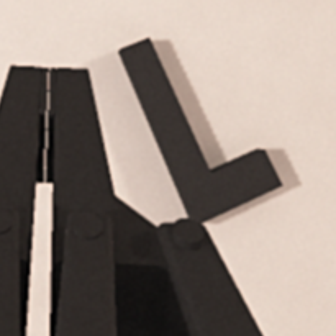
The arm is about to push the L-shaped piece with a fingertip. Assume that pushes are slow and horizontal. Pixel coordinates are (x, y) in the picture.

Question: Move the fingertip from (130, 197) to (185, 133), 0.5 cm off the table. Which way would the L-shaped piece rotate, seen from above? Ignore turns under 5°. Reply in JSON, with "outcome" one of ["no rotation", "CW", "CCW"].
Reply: {"outcome": "no rotation"}
